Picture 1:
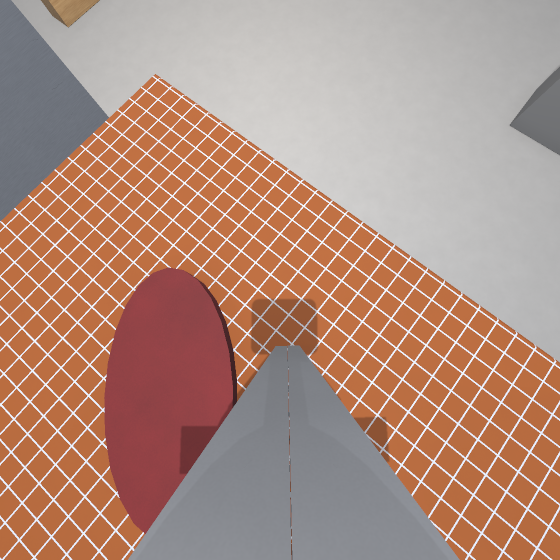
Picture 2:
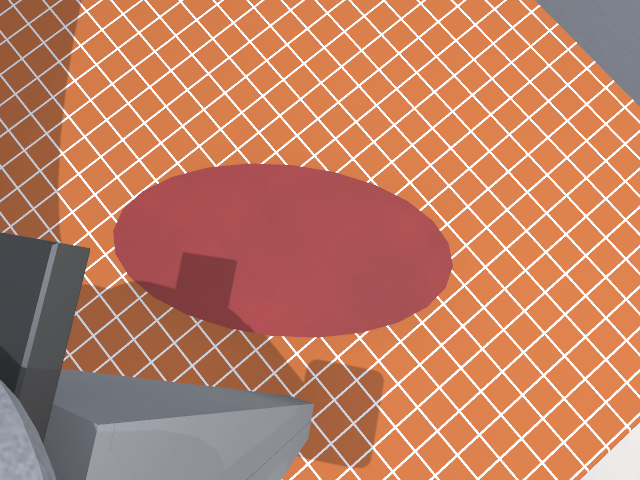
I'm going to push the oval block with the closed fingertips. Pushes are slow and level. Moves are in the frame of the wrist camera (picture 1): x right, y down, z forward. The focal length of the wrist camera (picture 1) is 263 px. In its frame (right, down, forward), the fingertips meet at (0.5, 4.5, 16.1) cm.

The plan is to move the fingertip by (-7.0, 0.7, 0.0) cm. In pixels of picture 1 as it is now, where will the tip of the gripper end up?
(173, 365)

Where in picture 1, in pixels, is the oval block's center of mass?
(173, 389)

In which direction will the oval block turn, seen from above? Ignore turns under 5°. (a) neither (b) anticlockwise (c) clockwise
b
